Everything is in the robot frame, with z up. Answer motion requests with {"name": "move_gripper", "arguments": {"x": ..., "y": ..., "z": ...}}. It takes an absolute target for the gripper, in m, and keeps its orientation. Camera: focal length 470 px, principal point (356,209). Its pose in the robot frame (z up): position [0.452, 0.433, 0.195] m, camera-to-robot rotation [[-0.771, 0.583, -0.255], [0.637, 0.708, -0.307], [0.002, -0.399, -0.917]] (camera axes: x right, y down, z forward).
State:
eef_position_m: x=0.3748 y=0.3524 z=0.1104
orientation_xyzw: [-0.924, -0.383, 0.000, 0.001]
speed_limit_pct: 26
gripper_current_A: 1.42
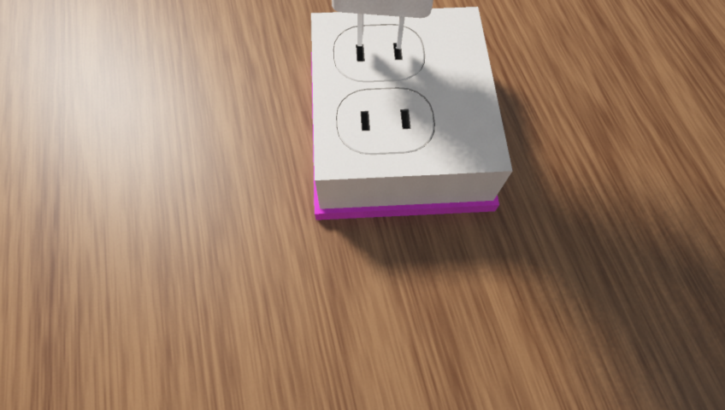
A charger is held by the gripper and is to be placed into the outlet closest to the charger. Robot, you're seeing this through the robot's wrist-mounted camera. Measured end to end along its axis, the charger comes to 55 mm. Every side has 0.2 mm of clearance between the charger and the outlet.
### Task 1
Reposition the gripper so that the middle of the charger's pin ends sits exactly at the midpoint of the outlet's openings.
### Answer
{"name": "move_gripper", "arguments": {"x": 0.3748, "y": 0.3524, "z": 0.1051}}
